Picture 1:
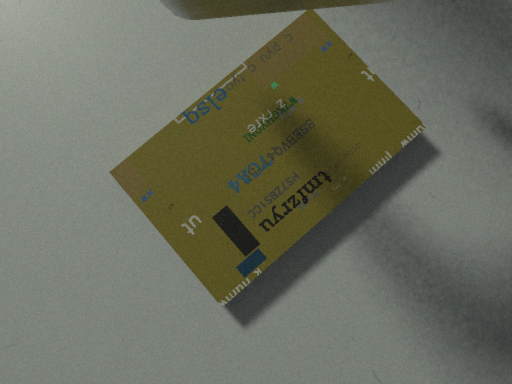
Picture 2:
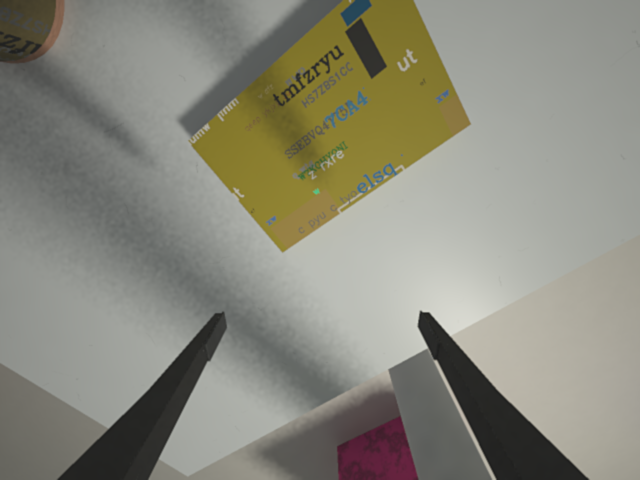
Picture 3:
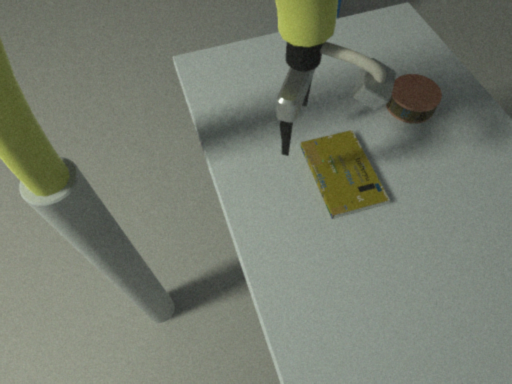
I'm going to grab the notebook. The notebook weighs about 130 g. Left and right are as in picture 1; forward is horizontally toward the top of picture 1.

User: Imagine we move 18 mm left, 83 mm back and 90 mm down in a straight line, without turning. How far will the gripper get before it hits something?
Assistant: About 87 mm
